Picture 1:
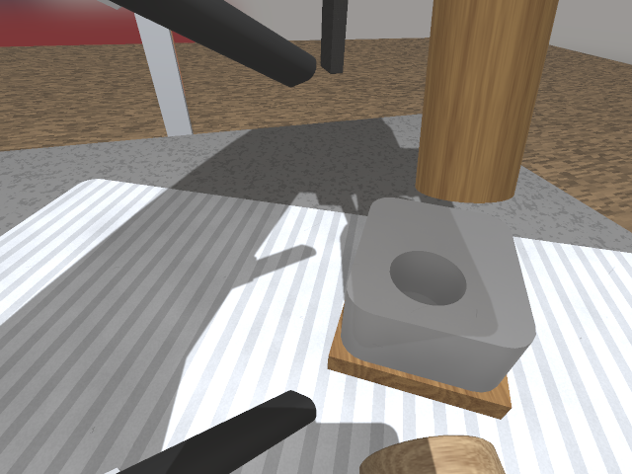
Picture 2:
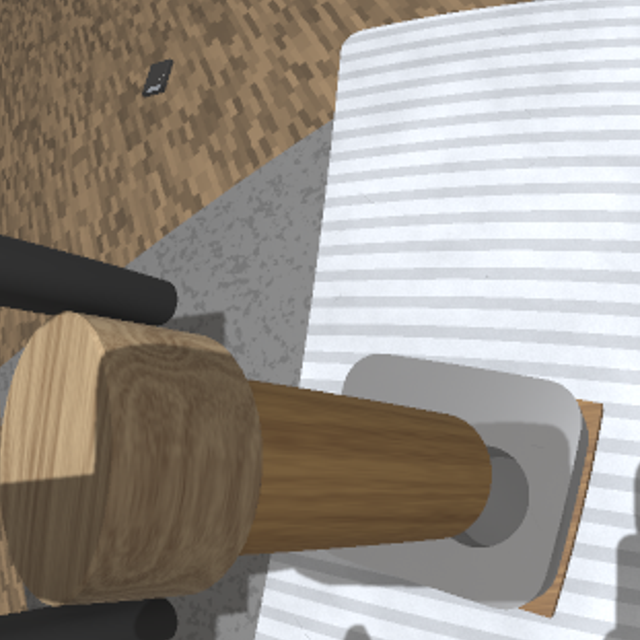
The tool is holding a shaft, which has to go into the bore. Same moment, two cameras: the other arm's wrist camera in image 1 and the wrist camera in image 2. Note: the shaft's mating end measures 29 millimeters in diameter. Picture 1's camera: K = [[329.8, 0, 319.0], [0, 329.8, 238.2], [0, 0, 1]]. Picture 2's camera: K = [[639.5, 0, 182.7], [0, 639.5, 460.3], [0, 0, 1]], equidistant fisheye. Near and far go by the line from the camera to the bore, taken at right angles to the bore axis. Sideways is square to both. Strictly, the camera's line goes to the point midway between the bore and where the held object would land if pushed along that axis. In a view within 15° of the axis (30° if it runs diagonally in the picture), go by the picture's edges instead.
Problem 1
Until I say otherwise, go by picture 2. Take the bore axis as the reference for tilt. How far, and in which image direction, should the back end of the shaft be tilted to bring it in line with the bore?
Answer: 15° to the right
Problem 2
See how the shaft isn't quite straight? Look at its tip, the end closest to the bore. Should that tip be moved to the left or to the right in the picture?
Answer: Left
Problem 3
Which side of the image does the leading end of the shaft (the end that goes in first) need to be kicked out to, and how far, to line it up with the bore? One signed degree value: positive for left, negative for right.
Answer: 15°
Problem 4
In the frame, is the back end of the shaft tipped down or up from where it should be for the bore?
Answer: down
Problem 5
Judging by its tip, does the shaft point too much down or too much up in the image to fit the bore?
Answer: up
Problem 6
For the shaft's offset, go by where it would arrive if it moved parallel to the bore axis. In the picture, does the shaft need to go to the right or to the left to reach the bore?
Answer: It needs to go to the right.
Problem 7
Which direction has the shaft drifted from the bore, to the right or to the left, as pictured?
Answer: It has drifted to the left.
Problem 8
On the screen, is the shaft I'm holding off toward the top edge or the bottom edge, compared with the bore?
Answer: top
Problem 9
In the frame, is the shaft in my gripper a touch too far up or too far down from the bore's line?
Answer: up
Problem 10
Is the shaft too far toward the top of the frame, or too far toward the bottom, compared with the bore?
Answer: Too far toward the top
